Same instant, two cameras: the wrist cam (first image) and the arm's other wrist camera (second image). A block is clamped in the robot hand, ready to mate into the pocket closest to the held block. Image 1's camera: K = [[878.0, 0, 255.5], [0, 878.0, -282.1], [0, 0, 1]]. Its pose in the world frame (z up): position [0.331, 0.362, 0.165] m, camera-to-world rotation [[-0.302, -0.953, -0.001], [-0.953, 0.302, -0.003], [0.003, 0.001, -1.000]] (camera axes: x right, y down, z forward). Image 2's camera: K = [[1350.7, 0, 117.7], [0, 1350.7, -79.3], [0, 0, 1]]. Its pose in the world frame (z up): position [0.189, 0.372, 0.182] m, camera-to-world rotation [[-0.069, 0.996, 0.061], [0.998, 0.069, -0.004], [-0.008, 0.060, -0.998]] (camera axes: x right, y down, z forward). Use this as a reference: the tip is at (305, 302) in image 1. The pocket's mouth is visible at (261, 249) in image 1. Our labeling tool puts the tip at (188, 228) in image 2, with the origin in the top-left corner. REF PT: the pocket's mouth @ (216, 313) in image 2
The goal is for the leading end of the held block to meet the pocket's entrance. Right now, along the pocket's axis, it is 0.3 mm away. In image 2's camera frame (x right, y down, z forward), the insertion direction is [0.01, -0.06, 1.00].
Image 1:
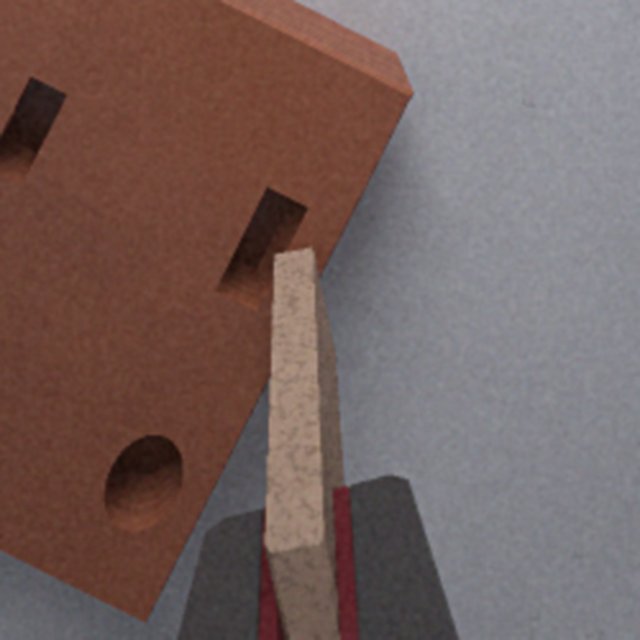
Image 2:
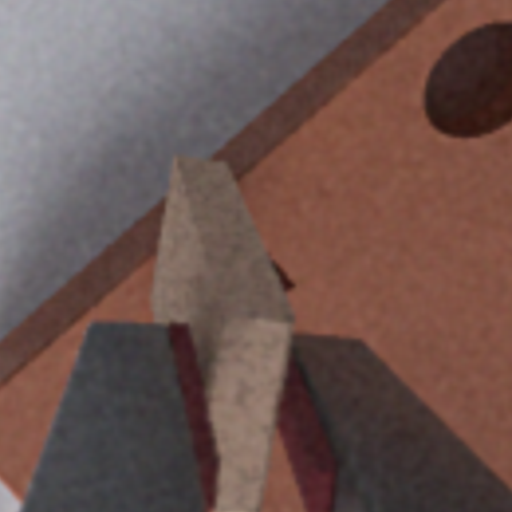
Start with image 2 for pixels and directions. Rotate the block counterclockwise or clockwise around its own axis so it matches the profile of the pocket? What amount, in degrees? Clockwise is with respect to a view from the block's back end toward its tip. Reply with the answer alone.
39.0 degrees clockwise
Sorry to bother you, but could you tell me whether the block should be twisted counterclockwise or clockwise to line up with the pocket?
Clockwise
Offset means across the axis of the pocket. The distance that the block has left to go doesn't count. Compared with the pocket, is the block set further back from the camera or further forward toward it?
Further forward
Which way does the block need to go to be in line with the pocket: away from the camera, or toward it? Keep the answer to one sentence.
It needs to go away from the camera.
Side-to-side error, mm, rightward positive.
-2 mm
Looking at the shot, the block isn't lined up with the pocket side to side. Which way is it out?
Left
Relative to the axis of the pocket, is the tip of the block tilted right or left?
Left
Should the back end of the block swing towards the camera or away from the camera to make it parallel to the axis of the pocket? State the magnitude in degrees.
1.3 degrees towards
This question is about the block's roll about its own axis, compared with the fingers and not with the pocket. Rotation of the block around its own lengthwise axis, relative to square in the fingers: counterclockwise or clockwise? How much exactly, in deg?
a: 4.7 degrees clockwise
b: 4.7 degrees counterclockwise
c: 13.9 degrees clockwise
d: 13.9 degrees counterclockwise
a
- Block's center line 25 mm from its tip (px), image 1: (307, 422)
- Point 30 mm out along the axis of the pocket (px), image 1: (264, 385)
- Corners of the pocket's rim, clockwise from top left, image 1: (267, 186), (309, 207), (256, 311), (214, 290)
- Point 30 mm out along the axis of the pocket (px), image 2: (235, 416)
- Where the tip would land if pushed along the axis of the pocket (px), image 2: (187, 227)
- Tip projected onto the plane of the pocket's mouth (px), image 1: (305, 300)
